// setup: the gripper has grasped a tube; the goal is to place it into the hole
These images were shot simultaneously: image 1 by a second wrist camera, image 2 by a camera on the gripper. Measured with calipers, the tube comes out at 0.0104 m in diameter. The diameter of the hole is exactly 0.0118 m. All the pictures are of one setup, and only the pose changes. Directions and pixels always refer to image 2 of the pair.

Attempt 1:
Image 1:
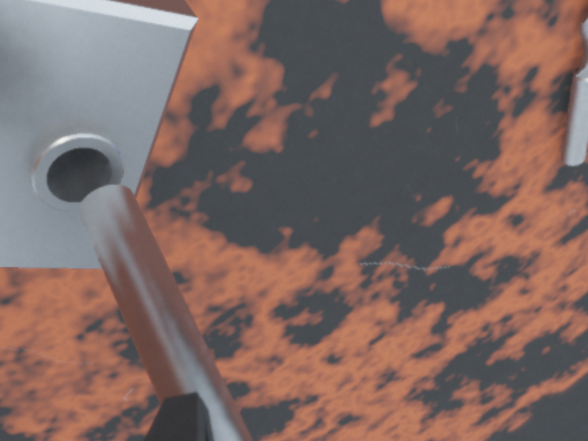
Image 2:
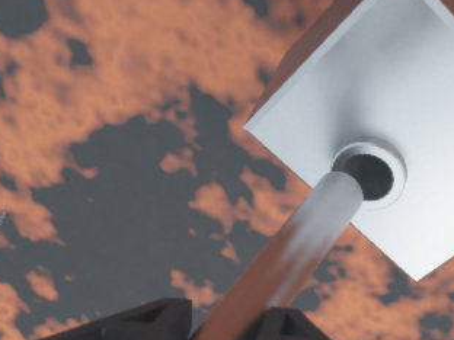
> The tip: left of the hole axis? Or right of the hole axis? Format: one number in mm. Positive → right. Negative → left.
-4.3
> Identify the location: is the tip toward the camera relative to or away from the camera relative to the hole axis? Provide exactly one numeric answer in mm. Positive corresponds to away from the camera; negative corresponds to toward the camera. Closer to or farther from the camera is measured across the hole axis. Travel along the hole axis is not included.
2.8

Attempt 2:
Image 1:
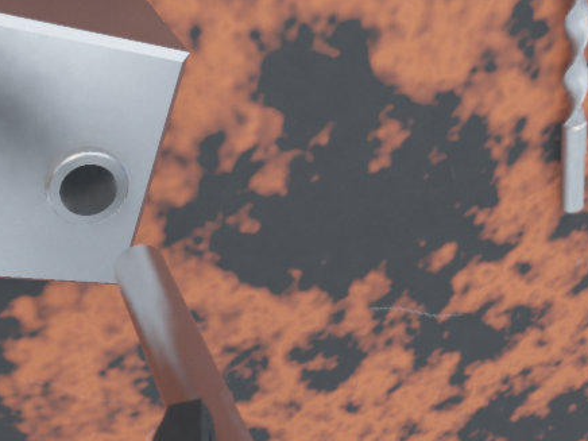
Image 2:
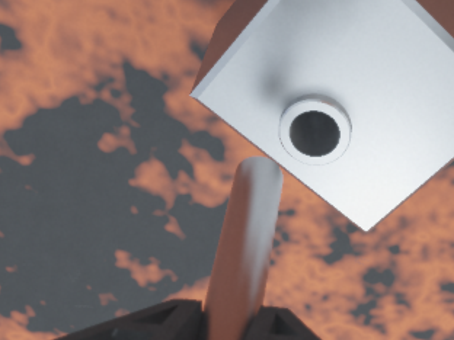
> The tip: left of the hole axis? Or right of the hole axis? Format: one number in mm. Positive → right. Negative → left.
-10.3
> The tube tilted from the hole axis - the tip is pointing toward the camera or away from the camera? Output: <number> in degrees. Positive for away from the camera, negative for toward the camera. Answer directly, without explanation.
0.1
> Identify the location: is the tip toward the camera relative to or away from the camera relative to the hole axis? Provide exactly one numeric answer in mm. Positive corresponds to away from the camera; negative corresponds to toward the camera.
3.7

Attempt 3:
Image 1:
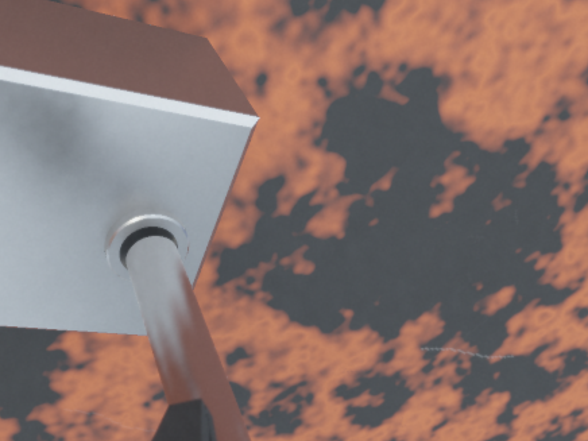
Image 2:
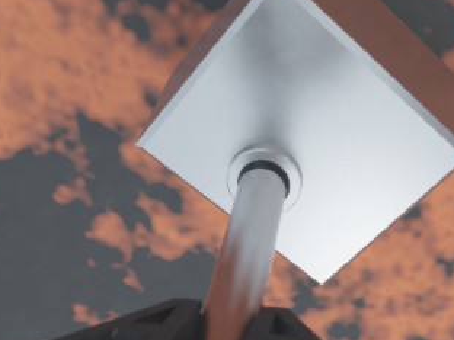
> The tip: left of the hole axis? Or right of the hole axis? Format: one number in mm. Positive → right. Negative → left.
-0.1
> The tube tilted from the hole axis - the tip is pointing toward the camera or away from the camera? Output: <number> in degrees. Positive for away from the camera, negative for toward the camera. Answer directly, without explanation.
0.0
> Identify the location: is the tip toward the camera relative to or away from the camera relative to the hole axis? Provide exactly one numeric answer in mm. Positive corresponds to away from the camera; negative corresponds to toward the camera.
0.2

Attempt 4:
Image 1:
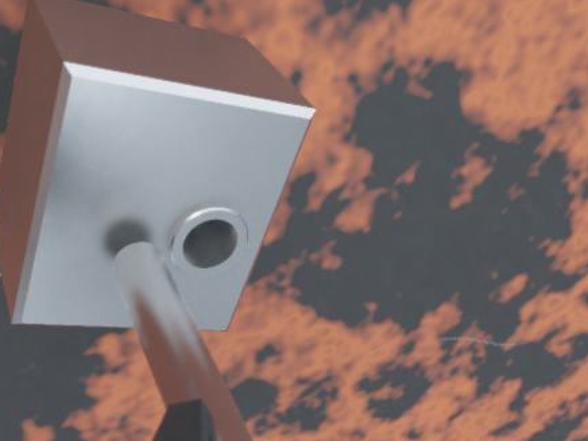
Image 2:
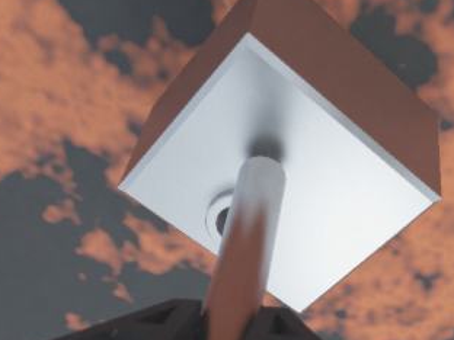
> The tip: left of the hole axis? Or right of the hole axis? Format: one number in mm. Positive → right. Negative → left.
2.2
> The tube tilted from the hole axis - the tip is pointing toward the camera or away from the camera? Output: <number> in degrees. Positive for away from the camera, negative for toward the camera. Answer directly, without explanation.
0.0
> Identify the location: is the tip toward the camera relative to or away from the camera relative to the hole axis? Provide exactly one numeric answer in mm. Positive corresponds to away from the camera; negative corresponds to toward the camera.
-15.4

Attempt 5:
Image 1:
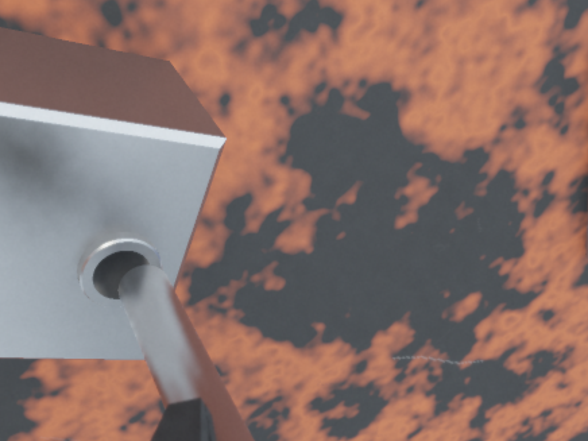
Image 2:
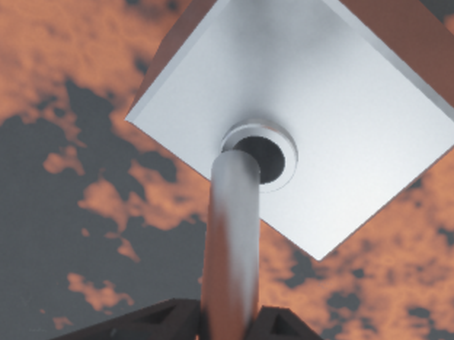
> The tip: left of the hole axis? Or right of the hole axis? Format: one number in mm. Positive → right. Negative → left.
-4.0
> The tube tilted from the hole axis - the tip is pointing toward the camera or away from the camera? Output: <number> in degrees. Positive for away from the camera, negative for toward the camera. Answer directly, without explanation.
-0.1
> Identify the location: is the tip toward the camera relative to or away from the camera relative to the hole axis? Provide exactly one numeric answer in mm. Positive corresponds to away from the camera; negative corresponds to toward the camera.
3.5
